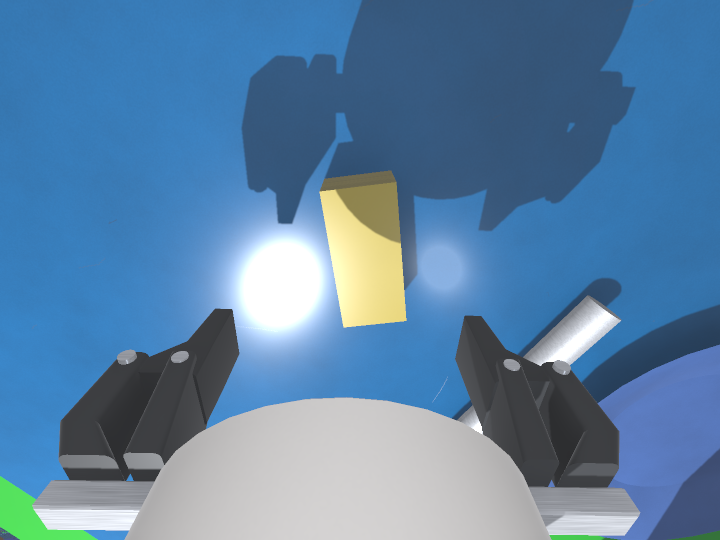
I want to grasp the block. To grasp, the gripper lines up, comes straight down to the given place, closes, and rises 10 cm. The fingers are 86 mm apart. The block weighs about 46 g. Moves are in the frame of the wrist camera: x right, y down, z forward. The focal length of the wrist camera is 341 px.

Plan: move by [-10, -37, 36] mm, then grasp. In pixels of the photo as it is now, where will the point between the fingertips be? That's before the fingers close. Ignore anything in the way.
[331, 246]

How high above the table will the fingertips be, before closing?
7 mm

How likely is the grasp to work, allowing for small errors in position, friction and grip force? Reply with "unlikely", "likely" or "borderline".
likely

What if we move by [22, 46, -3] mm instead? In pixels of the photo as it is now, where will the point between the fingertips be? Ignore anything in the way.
[407, 459]

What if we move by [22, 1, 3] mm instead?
[404, 336]

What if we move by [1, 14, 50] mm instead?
[354, 342]
